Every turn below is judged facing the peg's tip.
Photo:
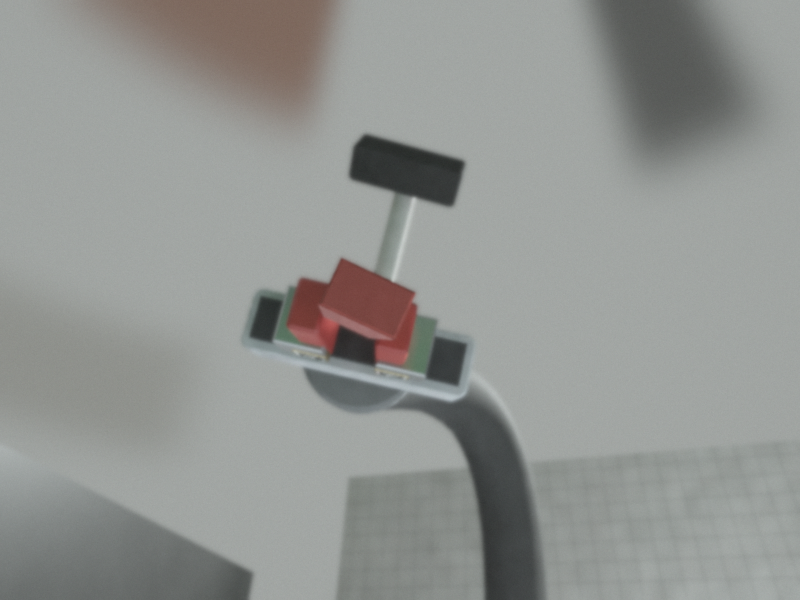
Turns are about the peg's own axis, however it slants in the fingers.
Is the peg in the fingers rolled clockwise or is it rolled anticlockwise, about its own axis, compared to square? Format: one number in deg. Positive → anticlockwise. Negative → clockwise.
-12
